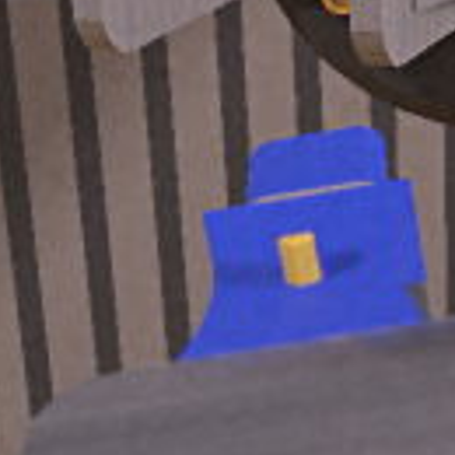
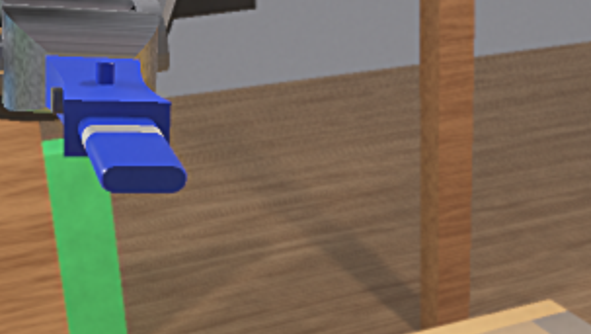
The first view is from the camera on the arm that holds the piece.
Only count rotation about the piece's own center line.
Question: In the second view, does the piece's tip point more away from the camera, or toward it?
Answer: Toward
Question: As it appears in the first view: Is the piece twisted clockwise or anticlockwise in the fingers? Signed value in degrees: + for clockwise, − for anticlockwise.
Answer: -10
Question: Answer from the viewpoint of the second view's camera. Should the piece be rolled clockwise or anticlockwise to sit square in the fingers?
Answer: Anticlockwise
